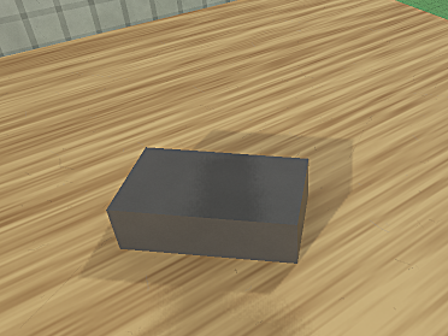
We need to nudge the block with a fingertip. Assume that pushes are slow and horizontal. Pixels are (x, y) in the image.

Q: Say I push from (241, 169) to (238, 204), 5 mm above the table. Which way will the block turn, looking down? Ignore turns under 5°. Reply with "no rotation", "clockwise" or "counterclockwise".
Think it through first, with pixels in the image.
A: In the image, it goes mostly down.
The center of mass is at (217, 202). Projected to the push's height, it's at (219, 214).
The push's line passes right of the center of mass.
Pushing down, right of the center of mass, turns it clockwise.
Answer: clockwise
